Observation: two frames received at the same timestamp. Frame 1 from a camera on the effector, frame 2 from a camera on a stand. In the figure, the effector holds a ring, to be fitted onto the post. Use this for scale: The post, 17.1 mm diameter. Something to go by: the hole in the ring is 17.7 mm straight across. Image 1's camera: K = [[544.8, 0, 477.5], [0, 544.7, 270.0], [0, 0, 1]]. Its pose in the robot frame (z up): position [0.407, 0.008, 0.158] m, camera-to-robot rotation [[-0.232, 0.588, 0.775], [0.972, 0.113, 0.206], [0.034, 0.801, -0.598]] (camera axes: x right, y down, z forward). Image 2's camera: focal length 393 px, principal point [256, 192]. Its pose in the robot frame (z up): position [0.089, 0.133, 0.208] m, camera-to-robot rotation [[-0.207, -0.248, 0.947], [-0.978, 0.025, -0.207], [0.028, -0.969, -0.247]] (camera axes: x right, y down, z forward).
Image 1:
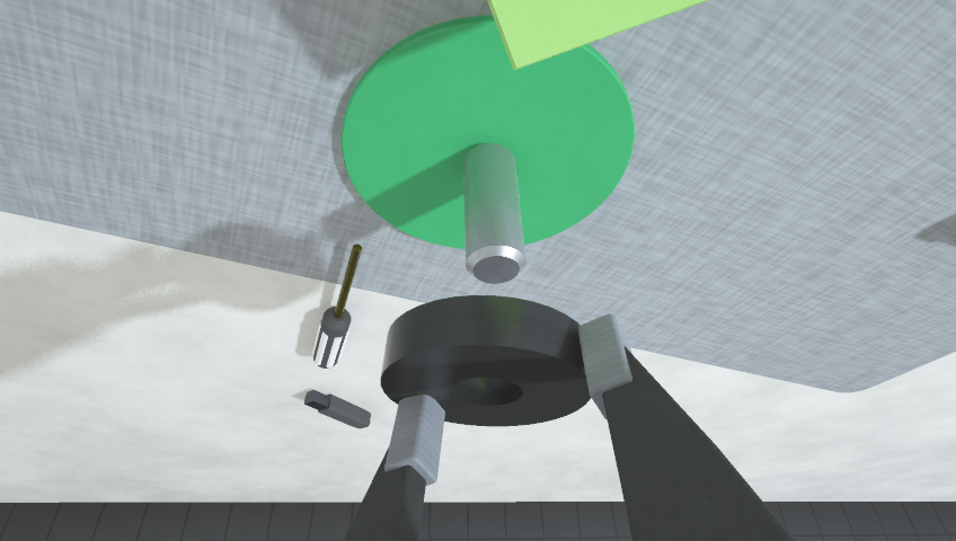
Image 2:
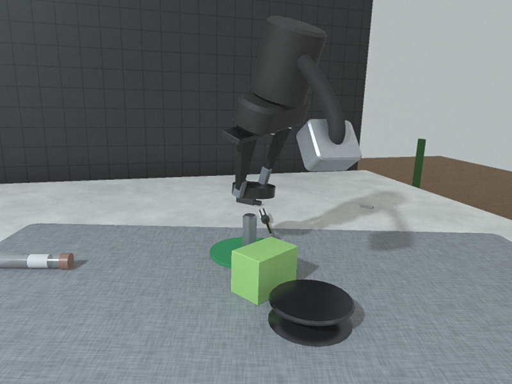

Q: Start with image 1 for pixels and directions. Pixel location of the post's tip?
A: [496, 270]

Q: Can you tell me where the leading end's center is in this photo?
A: [487, 346]

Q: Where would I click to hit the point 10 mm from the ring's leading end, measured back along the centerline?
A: [486, 384]

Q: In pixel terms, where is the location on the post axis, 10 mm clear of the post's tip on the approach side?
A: [498, 300]

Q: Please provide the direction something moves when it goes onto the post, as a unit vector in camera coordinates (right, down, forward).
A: [-0.03, -0.80, 0.60]

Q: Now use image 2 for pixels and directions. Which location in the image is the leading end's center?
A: [253, 194]

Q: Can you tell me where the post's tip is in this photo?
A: [249, 214]

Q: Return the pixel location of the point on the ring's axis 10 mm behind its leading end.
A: [253, 186]

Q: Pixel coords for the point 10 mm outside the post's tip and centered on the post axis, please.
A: [250, 206]

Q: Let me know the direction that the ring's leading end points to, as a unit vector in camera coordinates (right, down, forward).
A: [-0.08, 0.98, 0.17]

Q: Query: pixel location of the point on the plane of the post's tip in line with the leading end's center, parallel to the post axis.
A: [252, 214]

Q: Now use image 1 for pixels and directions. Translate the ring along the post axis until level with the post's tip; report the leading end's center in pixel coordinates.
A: [483, 270]

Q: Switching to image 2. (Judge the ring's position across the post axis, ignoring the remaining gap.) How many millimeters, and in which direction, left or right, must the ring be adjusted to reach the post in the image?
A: 3.2 mm, left

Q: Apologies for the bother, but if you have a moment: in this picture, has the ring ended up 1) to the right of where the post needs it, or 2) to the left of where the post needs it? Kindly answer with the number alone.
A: 1

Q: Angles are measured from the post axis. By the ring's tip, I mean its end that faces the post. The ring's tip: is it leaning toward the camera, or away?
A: toward

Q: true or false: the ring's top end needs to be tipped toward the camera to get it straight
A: true

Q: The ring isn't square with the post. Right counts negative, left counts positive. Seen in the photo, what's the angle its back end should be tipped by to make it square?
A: 3.0°

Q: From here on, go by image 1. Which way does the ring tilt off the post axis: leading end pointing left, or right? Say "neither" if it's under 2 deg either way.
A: Right

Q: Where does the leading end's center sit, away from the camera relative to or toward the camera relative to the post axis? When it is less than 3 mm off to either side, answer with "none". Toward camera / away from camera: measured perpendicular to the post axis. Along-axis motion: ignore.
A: none
